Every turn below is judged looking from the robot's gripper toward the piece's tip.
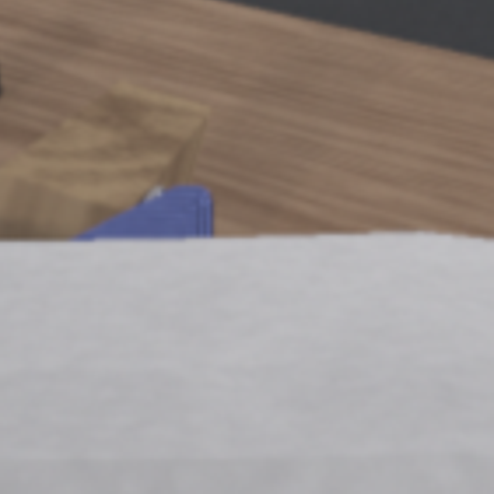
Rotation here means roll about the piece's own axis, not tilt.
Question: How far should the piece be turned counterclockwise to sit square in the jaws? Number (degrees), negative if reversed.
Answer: 18.6
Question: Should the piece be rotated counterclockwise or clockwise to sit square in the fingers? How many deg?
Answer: counterclockwise, 18.6°
